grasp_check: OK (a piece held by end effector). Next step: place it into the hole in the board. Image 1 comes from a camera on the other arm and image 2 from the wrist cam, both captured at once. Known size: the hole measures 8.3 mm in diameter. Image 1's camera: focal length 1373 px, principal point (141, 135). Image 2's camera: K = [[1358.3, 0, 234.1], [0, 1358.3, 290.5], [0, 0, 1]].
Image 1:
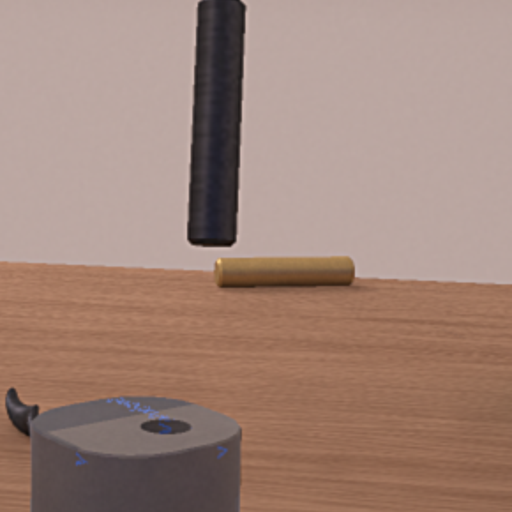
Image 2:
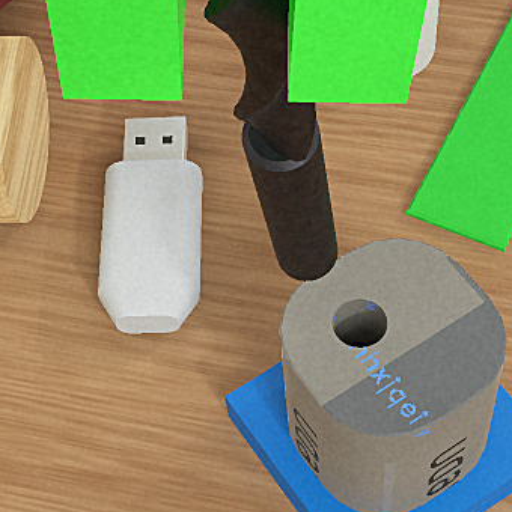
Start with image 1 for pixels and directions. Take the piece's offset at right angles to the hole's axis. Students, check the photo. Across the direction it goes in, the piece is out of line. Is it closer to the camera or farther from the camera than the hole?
Farther

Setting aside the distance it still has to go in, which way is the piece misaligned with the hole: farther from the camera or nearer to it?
Farther

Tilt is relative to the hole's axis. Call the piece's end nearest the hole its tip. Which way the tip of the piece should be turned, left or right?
It should be turned to the right.

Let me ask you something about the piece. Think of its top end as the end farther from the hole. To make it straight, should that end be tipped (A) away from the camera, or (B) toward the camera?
B

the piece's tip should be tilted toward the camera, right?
no
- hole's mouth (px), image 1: (166, 426)
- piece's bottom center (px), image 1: (211, 245)
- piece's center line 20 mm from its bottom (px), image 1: (216, 123)
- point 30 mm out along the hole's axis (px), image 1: (168, 239)
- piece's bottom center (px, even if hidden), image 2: (307, 253)
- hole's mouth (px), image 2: (359, 323)
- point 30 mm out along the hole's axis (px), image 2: (361, 213)
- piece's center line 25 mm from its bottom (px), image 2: (292, 186)
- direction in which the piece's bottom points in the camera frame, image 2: [0.12, 0.28, 0.95]
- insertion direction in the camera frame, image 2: [0.07, 0.50, 0.86]
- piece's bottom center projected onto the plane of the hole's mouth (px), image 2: (312, 352)
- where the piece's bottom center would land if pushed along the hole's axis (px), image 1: (208, 418)
